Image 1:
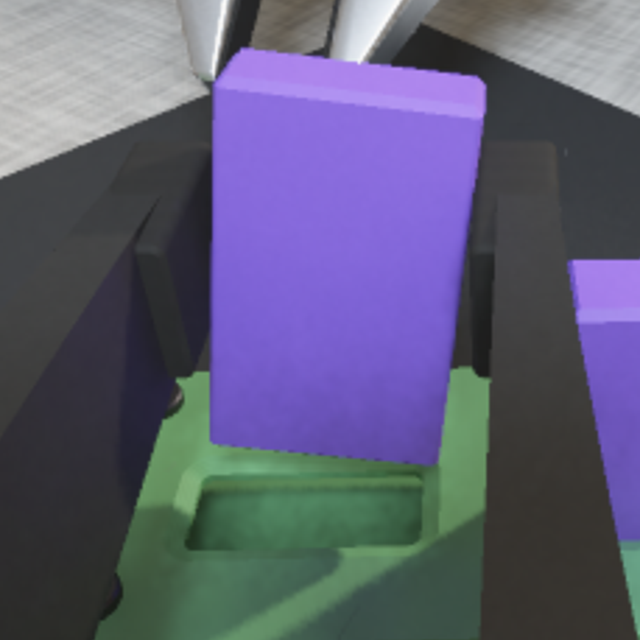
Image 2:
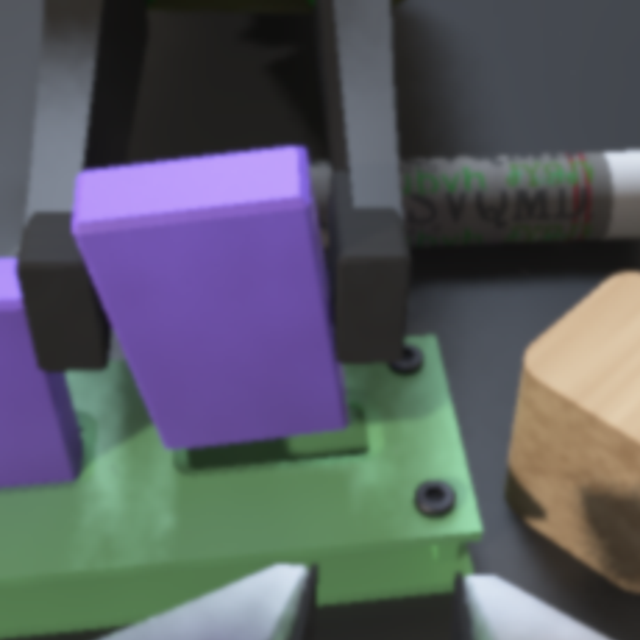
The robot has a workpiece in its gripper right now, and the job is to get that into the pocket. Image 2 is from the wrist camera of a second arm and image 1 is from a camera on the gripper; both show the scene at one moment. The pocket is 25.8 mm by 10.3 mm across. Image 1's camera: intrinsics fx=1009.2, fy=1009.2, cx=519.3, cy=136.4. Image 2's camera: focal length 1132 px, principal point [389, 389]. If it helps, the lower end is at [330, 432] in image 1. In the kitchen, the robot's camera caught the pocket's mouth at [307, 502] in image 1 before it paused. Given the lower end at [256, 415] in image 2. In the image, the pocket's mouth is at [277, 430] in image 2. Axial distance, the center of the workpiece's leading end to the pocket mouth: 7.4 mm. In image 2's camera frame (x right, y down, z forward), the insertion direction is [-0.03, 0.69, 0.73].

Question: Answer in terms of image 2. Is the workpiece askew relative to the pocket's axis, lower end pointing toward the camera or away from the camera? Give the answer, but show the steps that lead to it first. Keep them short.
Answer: Lower end at [256, 415]
30 mm back along its center line: [213, 266]
If it were straight, that would be at [241, 242]
The difference has a component of 20.3 px toward the camera
At about 5.58 px/mm, that's 20.3 / 5.58 = 3.6 mm
Its upper end leans asin(3.6 / 30) = 7° that way, so its lower end points away from the camera
Answer: away

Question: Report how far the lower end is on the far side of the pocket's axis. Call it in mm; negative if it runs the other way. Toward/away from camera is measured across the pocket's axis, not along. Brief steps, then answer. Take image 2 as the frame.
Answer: Image 2: lower end at [256, 415], pocket at [277, 430]
Image 1: lower end at [330, 432], pocket at [307, 502]
Let g be the gap along the axis, d the offset away from image 2's camera, and s the offset to the right in image 2
s ≈ -2.7 mm
In image 2 it looks 2.3 mm out along the axis: 0.66 g + 0.75 d + 0.01 s = 2.3
In image 1 it looks 6.9 mm out along the axis: 0.64 g - 0.75 d + 0.18 s = 6.9
Solving: g = 7.5 mm, d = -3.5 mm
Answer: -3.5

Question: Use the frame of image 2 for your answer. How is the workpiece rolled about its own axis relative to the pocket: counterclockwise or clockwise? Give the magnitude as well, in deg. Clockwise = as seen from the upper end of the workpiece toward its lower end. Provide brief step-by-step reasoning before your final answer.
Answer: Across its lower end, its midline runs from [172, 424] to [340, 405]
Matched to the pocket, that would run from [172, 428] to [340, 401]
So it's rolled about 3° clockwise
Answer: clockwise, 3°

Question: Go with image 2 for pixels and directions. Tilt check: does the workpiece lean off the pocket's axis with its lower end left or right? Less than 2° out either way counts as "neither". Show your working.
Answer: Lower end at [256, 415]
30 mm back along its center line: [213, 266]
If it were straight, that would be at [241, 242]
The difference has a component of 29.6 px left
At about 8.76 px/mm, that's 29.6 / 8.76 = 3.4 mm
Its upper end leans asin(3.4 / 30) = 7° that way, so its lower end points right
Answer: right

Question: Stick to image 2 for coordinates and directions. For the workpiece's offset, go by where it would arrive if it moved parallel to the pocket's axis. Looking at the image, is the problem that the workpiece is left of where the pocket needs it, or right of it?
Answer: It's left of it.

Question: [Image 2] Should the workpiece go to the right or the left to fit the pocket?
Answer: It should go to the right.

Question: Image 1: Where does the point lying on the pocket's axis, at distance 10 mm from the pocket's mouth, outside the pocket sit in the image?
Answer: [299, 441]

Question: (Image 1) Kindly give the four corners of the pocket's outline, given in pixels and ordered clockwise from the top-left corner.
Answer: [201, 468], [423, 464], [420, 539], [180, 545]

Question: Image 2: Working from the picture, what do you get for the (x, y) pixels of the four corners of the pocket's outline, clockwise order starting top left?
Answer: [185, 411], [362, 396], [371, 449], [186, 466]

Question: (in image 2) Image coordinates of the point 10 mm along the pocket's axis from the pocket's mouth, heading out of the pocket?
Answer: [274, 381]

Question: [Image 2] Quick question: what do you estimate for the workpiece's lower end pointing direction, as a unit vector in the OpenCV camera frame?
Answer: [0.07, 0.58, 0.81]

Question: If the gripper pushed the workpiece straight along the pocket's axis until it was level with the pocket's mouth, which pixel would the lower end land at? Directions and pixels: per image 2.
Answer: [259, 450]

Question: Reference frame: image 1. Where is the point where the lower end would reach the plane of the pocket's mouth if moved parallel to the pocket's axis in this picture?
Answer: [334, 477]

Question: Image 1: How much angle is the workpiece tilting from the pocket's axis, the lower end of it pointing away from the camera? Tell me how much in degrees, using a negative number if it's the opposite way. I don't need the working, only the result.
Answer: -5

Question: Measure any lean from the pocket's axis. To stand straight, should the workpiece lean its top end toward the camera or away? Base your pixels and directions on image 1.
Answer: toward
